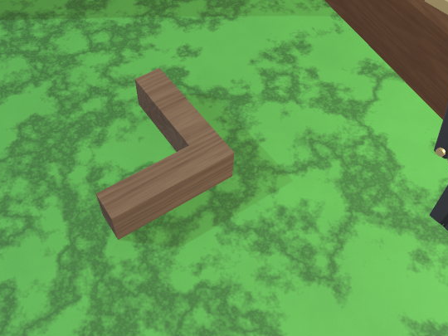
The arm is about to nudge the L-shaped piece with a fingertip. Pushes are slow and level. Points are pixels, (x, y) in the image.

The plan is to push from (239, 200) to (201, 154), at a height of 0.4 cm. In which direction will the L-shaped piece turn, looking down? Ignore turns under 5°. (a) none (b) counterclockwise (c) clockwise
b
